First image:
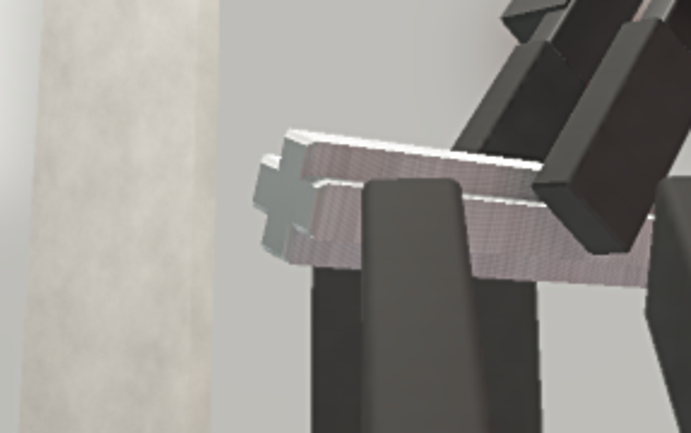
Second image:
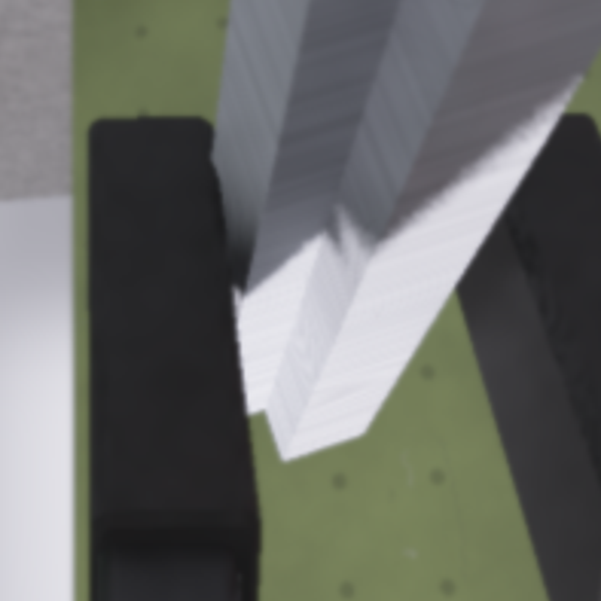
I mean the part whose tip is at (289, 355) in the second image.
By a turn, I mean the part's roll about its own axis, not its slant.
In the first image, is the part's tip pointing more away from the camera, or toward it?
Toward
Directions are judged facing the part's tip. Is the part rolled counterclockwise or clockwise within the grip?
Clockwise
